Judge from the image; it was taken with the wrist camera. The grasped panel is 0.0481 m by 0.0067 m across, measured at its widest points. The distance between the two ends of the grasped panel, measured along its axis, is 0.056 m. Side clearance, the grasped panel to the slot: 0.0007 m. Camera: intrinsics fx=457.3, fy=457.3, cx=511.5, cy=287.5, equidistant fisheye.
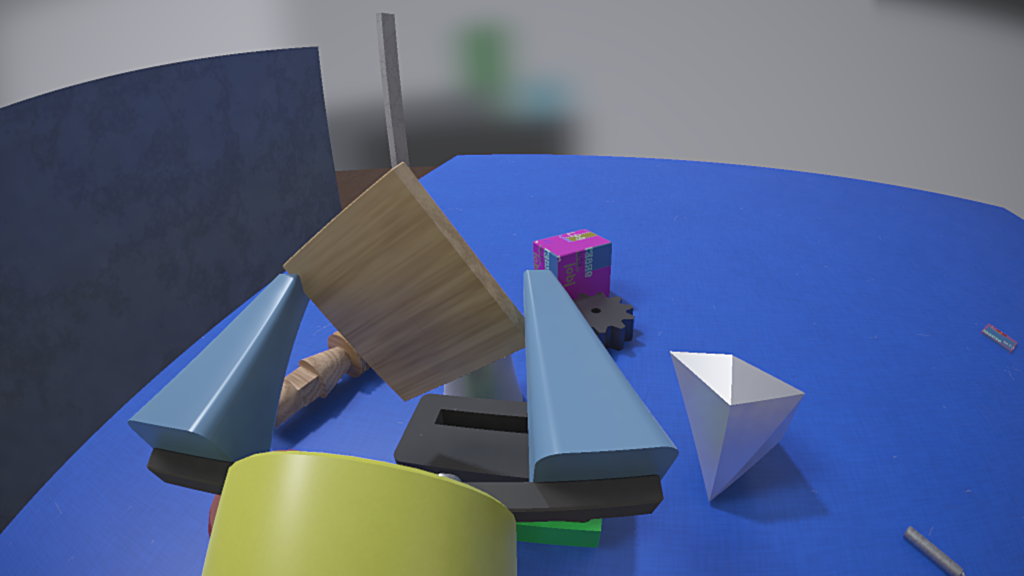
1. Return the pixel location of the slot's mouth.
[505, 423]
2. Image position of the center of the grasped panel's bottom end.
[464, 369]
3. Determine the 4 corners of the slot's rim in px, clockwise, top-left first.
[440, 408], [577, 420], [575, 437], [434, 424]
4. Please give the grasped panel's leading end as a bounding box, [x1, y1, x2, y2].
[404, 330, 534, 402]
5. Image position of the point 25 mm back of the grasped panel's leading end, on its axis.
[408, 305]
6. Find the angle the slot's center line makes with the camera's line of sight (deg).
45
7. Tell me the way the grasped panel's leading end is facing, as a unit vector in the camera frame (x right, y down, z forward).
[0.58, 0.75, 0.32]
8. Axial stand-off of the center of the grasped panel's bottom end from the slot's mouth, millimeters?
33 mm
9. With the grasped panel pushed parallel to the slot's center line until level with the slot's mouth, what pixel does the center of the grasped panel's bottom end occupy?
[475, 445]
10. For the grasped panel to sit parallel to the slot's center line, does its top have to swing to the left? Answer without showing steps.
No
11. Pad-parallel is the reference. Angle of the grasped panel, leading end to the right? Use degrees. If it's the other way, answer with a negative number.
35
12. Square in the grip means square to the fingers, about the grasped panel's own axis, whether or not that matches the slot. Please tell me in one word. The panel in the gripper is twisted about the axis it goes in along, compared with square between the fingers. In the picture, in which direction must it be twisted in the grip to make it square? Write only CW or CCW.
CCW
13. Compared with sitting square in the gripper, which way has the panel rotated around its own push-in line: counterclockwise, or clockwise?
It has rotated clockwise, by 13 degrees.
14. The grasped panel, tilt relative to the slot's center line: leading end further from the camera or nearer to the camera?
Nearer
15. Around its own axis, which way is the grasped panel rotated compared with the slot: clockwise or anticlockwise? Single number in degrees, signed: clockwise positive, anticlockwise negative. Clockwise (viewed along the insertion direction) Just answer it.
1
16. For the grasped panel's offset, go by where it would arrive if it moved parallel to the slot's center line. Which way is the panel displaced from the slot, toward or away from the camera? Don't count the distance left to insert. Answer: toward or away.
toward
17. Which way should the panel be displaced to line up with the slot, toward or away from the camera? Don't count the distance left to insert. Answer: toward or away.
away
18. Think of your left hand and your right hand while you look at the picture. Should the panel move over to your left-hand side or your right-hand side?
It should move over to the right-hand side.
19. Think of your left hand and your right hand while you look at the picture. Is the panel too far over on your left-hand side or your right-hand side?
It's too far over on the left-hand side.
